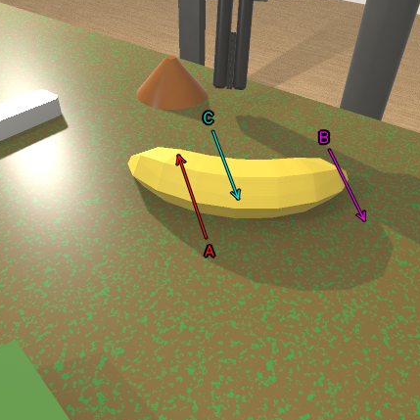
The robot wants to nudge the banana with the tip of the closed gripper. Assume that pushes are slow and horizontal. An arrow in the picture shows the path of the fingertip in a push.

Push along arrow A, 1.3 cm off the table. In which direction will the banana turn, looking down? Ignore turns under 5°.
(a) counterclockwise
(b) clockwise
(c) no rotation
b
